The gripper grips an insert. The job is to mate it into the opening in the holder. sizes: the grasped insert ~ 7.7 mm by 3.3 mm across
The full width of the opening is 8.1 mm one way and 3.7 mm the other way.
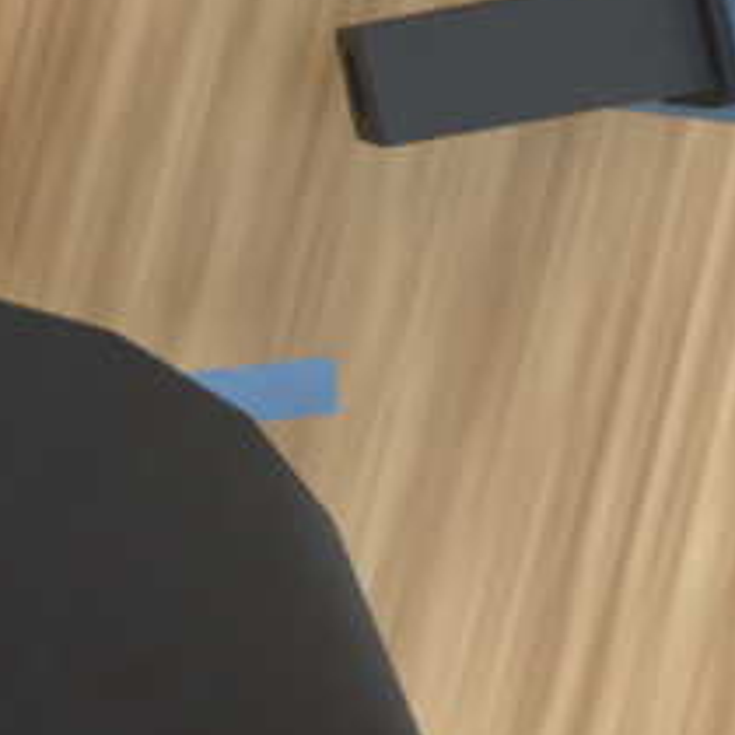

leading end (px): (332, 385)
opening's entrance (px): (356, 86)
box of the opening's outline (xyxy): [347, 51, 365, 122]
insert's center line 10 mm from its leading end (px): (243, 395)
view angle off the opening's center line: 74°
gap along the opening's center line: 8.3 mm
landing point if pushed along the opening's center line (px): (406, 373)
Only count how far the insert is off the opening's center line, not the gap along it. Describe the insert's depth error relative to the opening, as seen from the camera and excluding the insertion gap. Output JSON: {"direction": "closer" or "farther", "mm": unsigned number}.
{"direction": "farther", "mm": 11.3}
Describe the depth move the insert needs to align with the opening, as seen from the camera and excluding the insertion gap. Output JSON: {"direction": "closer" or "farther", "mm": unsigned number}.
{"direction": "closer", "mm": 11.3}
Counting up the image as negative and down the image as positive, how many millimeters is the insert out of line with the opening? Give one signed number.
+31.3 mm
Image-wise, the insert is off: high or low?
Low
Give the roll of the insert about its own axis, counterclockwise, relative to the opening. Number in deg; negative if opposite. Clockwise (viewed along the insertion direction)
-22
